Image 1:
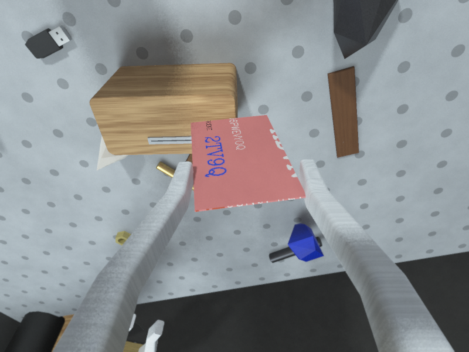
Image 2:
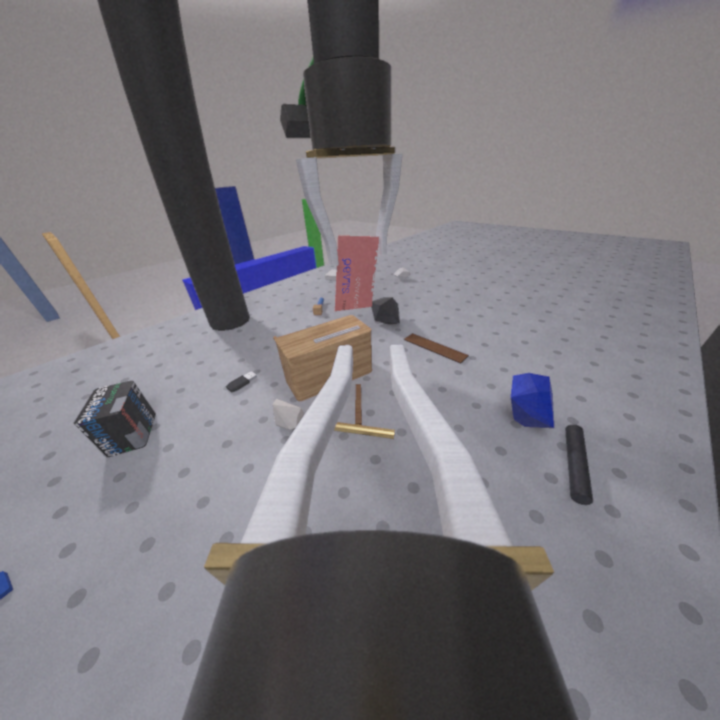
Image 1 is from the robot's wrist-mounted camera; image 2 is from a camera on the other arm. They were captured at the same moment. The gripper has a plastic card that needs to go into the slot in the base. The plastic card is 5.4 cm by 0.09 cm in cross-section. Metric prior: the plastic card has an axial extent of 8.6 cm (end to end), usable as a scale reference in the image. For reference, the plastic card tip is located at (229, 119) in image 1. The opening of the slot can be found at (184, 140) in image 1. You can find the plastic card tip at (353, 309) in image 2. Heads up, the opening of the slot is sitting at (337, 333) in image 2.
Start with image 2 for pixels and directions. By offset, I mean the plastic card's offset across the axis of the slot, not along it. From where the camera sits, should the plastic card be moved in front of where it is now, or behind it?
in front

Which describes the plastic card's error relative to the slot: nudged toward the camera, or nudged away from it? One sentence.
It's nudged away from the camera.

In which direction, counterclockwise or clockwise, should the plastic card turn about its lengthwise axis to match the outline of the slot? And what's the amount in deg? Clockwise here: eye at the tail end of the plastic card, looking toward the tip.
0°

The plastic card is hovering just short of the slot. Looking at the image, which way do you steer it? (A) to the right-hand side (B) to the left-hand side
B

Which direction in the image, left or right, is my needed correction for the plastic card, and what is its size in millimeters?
Left, 22.4 mm

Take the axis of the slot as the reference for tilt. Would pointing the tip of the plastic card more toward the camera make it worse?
Yes

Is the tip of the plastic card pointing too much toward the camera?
Yes

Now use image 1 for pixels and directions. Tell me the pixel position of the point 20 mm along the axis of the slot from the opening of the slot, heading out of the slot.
(180, 155)

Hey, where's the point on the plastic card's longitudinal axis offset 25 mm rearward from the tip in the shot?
(234, 137)

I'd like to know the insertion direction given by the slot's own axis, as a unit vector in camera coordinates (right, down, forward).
[0.02, -0.64, 0.76]

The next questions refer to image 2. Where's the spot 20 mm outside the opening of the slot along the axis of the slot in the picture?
(335, 318)

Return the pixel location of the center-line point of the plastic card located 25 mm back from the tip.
(355, 289)

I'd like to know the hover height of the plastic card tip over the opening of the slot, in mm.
11.7 mm

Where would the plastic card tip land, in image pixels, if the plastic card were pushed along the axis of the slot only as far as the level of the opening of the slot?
(354, 317)

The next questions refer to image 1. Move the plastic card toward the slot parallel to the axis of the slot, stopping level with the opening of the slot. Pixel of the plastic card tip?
(229, 111)
